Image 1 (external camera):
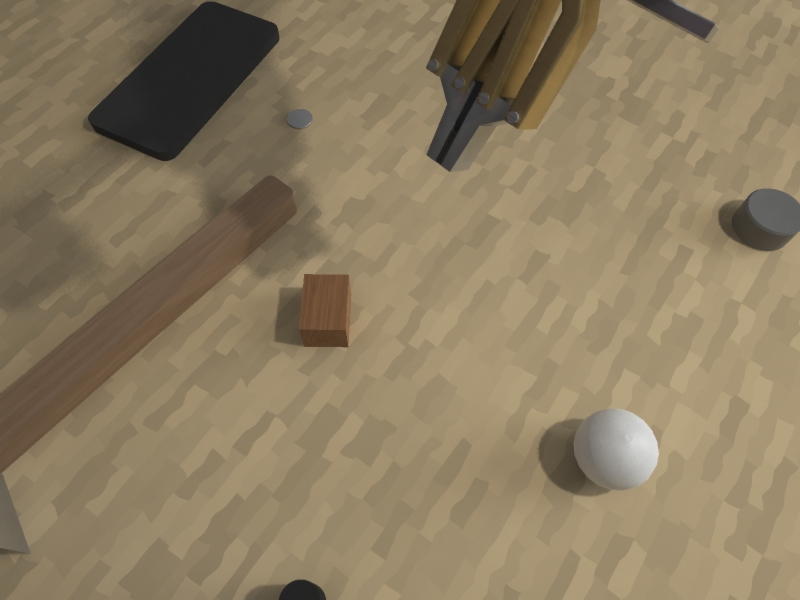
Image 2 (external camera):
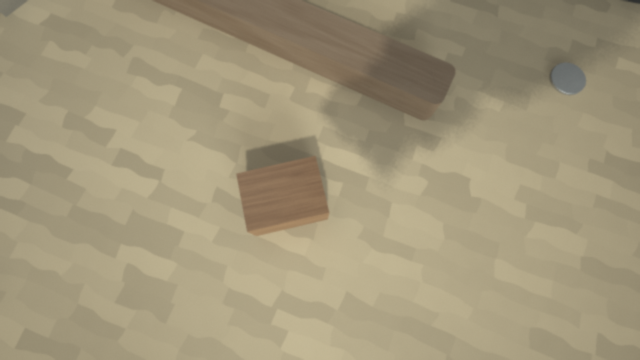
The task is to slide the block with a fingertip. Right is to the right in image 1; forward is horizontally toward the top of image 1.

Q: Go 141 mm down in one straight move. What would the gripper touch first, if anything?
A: The table
